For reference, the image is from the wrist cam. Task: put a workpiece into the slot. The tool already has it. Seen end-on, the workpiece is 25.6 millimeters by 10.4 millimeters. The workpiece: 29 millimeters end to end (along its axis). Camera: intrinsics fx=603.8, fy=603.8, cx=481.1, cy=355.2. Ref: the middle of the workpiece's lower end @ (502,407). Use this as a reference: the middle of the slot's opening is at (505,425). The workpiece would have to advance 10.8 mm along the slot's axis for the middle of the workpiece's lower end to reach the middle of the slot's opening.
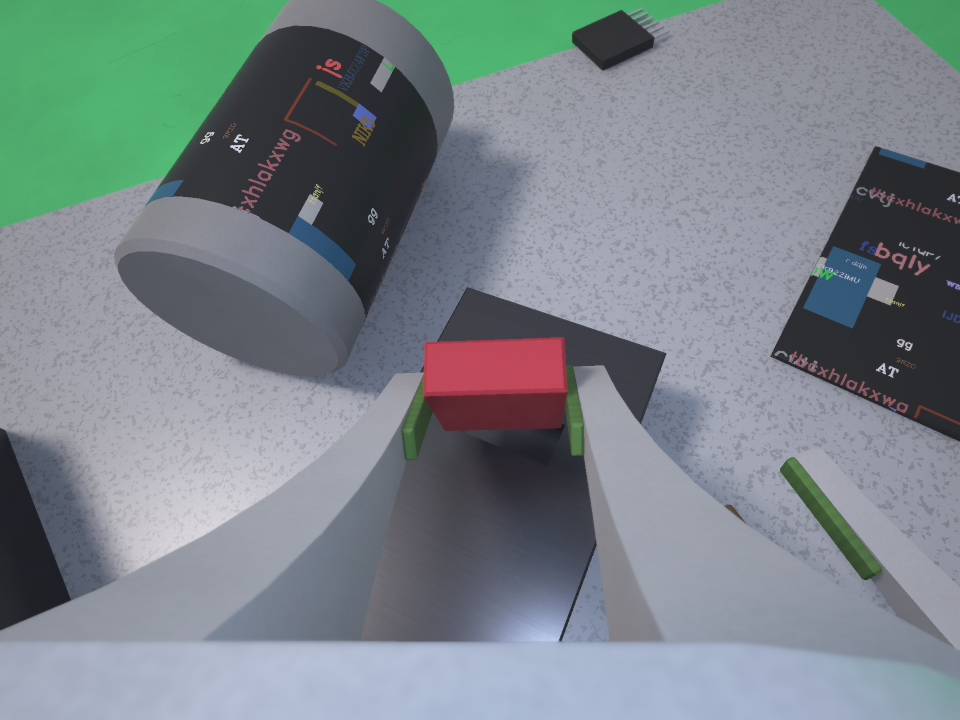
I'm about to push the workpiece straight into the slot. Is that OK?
Not yet. Tilt the workpiece's tail end 8° away from the camera, pivoting on its lower end. Turn it 25° clockwise, as seen from its tail end. Then guide it straight in.
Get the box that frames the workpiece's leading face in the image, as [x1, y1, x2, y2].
[448, 386, 557, 428]
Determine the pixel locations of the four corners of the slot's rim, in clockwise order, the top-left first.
(466,386), (565,424), (547,466), (446,425)
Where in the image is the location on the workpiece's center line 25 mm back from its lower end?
(495,372)
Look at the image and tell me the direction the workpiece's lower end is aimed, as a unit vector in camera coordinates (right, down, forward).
[0.08, 0.34, 0.94]
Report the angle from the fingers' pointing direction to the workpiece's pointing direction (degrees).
40°
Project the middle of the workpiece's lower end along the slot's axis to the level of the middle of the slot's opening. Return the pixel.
(505,425)
